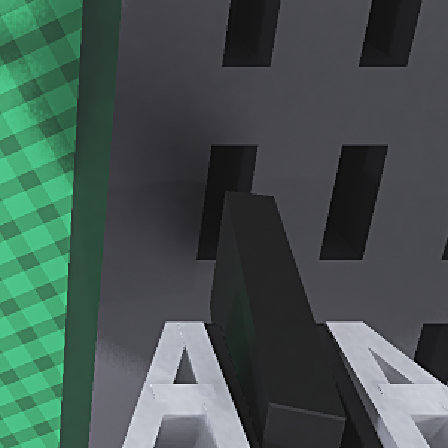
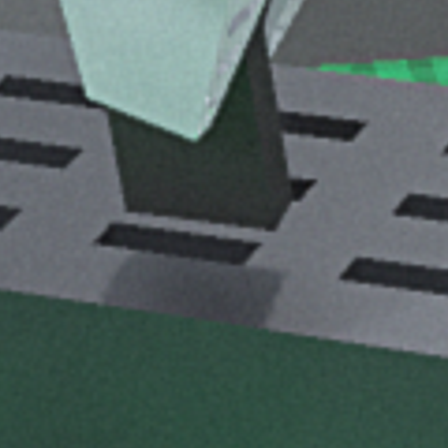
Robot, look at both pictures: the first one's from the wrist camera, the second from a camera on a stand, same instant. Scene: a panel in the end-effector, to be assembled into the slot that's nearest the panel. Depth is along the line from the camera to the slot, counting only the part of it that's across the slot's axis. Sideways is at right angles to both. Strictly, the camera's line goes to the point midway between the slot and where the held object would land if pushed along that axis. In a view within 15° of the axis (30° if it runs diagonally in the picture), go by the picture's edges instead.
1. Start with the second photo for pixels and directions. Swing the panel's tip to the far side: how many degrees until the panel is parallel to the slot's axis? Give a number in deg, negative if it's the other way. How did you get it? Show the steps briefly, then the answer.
If it were straight, the panel would be seen about 65° from end-on
It's seen about 52° from end-on
Its back end leans 65 - 52 = 13° to the near side, so its tip points to the far side
So: -13
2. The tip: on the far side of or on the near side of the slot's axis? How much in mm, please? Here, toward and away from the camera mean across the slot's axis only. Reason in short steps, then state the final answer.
The second photo: tip at (209, 206), slot at (176, 243)
The first photo: tip at (240, 252), slot at (226, 204)
Let g be the gap along the axis, d the offset away from the second photo's camera, and s the offset to the right in the second photo
s ≈ 4.5 mm
In the second photo it looks 4.5 mm out along the axis: 0.9 g + 0.44 d = 4.5
In the first photo it looks -2.0 mm across the axis (right is positive): 0.99 d - 0.16 s = -2.0
Solving: g = 5.6 mm, d = -1.3 mm
So: near side, 1.3 mm
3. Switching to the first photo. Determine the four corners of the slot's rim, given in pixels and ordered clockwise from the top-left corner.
(211, 144), (258, 144), (239, 260), (196, 260)
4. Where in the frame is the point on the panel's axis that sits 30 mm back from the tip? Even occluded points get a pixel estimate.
(276, 425)
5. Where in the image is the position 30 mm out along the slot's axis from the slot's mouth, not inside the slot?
(321, 359)
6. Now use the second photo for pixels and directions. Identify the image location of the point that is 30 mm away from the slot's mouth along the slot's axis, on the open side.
(166, 32)
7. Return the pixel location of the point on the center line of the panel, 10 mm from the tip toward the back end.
(198, 146)
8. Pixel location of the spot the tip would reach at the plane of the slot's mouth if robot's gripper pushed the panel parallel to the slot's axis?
(211, 246)
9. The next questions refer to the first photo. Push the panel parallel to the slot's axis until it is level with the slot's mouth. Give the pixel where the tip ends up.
(226, 229)
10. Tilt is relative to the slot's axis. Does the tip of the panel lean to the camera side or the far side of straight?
It leans to the far side, by 8°.
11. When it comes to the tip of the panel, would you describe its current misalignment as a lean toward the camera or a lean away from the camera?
Away
